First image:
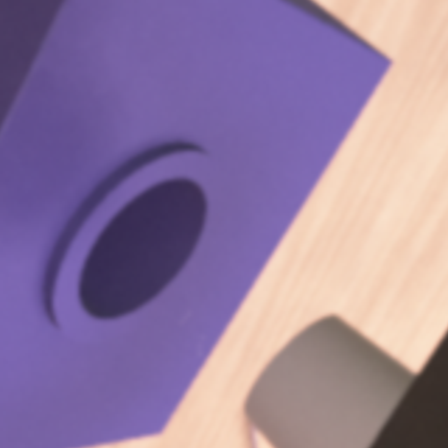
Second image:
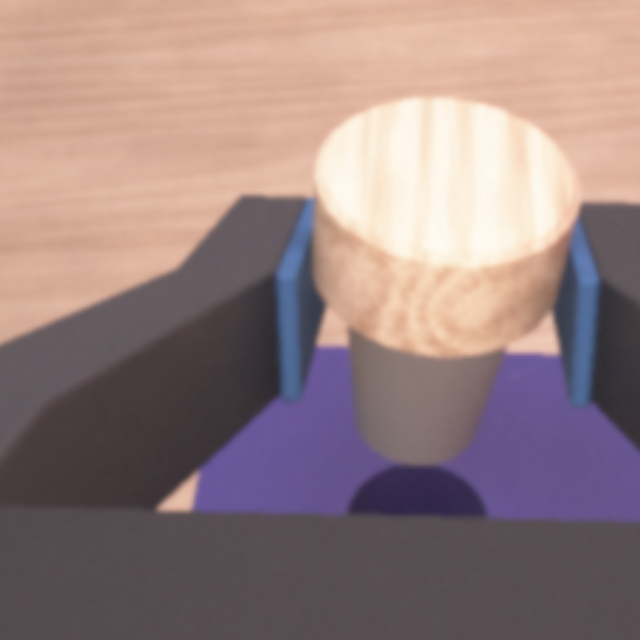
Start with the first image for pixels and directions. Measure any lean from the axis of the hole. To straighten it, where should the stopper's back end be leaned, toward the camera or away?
It should be leaned toward the camera.

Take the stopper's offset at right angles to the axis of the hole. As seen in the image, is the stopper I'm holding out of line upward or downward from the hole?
upward

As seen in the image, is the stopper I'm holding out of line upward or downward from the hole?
upward

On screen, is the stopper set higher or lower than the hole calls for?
higher

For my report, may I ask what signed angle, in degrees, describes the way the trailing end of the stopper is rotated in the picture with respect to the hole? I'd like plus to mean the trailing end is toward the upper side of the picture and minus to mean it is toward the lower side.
-2.5°
